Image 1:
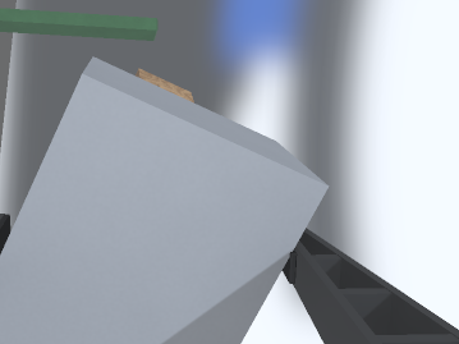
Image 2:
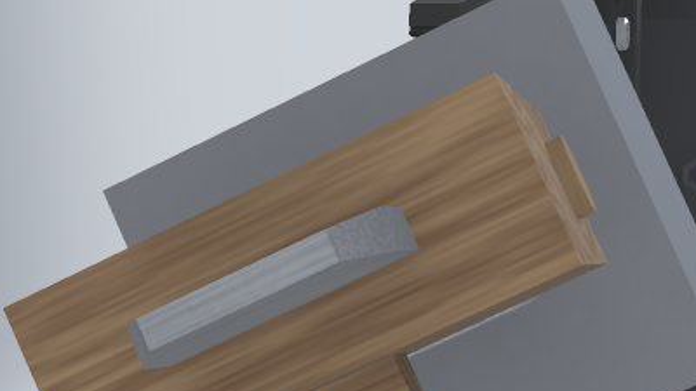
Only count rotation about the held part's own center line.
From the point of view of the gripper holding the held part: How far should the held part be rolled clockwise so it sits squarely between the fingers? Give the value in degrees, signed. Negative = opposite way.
-26
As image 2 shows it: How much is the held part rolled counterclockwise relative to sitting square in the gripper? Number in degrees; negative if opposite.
26
